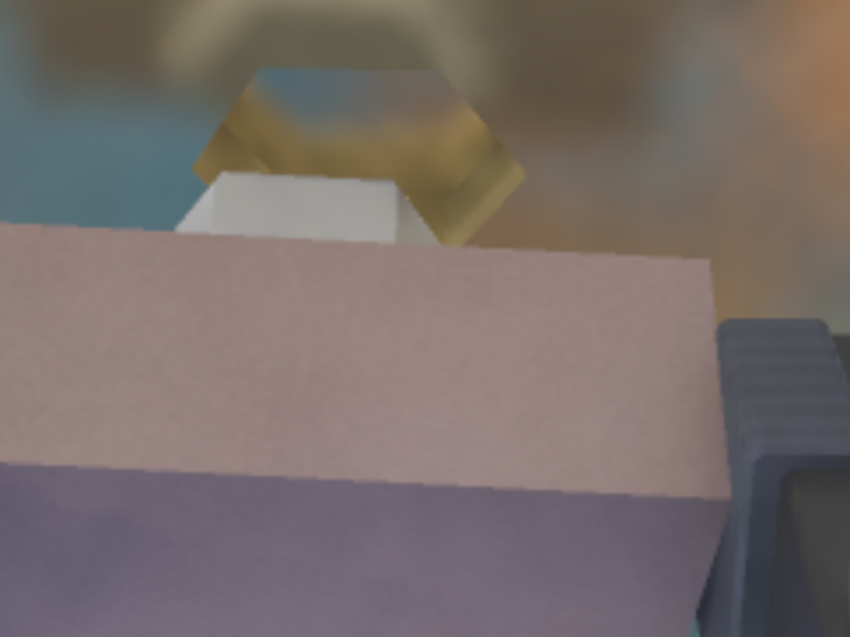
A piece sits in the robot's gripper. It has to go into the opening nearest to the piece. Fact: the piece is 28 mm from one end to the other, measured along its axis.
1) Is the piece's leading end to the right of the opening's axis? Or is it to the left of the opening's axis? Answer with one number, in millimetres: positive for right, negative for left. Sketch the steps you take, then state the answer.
Leading end at (307, 272), opening at (358, 172)
Gap along the axis ≈ 9.7 mm
Pushed straight in, it lands at (317, 179)
Its miss has a component of 39.7 px left
Scale that way ≈ 12.25 px/mm
Offset = 39.7 / 12.25 = 3.2 mm
So: -3.2
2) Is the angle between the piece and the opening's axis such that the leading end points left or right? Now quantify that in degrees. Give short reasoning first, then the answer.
Leading end at (307, 272)
20 mm back along its center line: (290, 484)
If it were straight, that would be at (284, 491)
The difference has a component of 5.1 px right
At about 13.89 px/mm, that's 5.1 / 13.89 = 0.4 mm
Its back end leans asin(0.4 / 20) = 1° that way, so its leading end points left
So: 1 degree left
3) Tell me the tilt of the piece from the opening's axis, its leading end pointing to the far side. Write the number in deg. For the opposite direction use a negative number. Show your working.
If it were straight, the piece would be seen about 53° from end-on
It's seen about 50° from end-on
Its back end leans 53 - 50 = 3° to the near side, so its leading end points to the far side
So: 3
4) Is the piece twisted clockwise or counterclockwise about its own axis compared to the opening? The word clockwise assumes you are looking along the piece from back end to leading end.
clockwise
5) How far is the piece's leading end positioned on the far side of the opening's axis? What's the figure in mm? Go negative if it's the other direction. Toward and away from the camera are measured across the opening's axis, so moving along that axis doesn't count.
1.4
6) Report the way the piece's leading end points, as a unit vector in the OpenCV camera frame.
[0.03, -0.78, 0.63]
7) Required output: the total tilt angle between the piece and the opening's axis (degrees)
3
